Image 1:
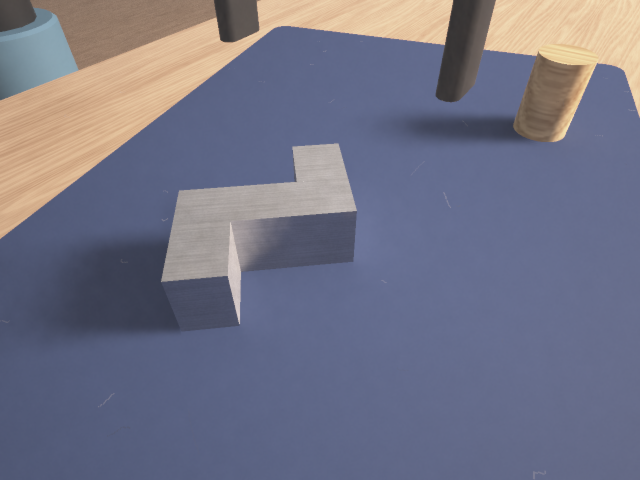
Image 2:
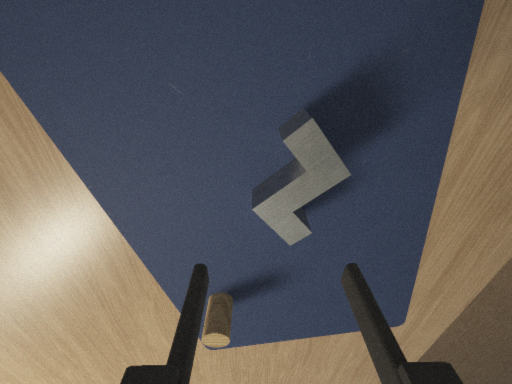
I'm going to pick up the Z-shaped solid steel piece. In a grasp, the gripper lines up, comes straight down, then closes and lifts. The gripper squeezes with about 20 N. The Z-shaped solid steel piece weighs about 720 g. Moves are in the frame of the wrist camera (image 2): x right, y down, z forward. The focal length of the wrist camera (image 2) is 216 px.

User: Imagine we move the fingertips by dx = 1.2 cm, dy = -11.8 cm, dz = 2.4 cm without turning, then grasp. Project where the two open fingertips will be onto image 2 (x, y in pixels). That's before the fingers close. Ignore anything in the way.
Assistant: (234, 84) and (346, 86)

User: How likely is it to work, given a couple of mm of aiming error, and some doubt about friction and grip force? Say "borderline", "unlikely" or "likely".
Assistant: unlikely
